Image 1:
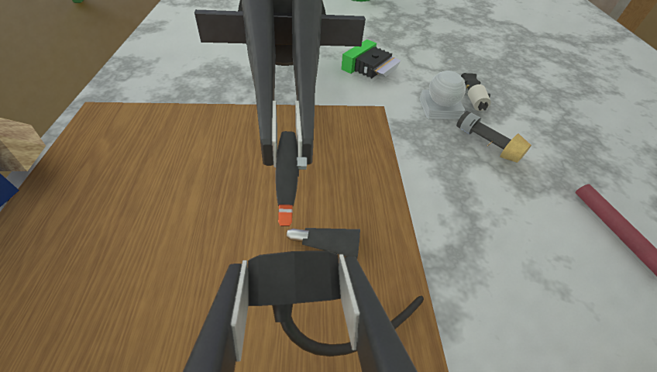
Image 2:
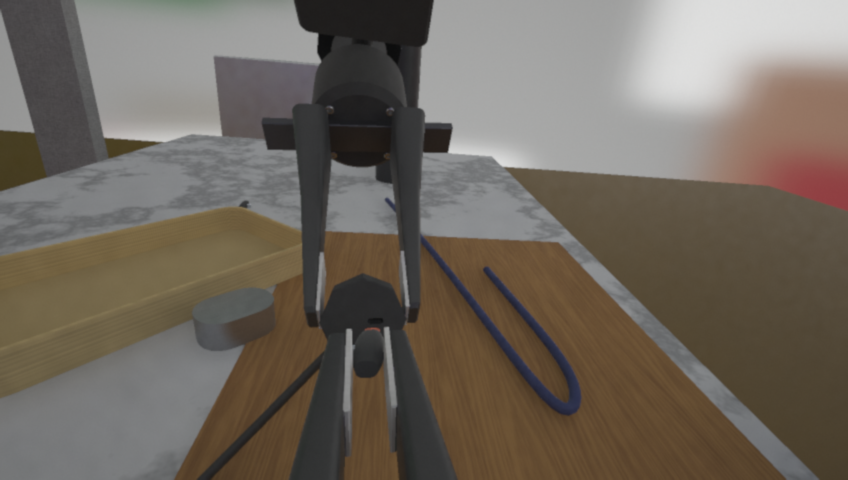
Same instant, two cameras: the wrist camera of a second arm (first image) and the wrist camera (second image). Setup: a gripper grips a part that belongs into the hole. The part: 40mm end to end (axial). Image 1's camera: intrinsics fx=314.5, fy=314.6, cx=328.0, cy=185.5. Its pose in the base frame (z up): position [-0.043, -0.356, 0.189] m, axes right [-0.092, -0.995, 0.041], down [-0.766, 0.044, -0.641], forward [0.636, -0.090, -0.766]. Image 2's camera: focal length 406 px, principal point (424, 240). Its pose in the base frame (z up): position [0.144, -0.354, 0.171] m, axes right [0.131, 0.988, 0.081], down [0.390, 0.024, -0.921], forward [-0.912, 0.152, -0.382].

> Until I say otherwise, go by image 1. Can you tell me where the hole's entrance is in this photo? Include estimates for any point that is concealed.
(281, 257)
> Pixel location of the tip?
(285, 225)
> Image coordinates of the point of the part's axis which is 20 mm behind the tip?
(286, 177)
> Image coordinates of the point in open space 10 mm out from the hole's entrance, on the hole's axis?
(280, 230)
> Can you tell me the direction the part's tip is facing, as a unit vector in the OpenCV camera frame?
[0.01, 0.94, -0.33]
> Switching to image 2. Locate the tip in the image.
(372, 329)
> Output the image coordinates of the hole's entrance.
(375, 321)
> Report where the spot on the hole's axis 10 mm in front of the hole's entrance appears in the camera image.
(376, 327)
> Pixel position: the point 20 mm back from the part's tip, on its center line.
(369, 346)
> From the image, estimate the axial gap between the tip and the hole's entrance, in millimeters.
12 mm
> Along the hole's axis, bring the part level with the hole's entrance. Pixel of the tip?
(371, 322)
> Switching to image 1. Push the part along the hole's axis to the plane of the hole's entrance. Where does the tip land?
(285, 257)
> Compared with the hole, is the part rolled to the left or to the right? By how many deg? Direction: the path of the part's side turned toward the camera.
0°
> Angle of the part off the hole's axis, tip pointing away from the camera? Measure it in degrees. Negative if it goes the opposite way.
0
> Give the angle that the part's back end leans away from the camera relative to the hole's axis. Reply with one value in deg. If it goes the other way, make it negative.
0
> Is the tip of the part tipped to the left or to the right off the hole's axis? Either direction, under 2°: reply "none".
Left
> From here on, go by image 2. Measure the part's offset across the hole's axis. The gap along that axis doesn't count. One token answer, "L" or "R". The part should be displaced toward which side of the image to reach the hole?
R
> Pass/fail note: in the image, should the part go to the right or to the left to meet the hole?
To the right
